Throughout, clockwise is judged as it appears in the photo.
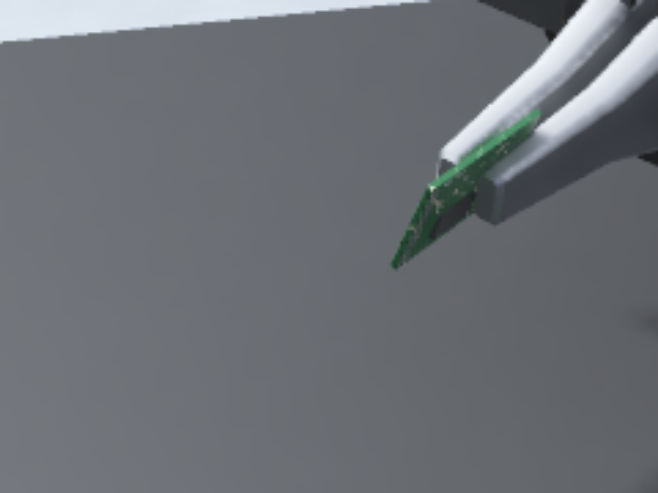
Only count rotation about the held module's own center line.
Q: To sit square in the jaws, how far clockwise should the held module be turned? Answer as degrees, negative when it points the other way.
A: -16.4

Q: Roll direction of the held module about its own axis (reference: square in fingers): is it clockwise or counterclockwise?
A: Clockwise
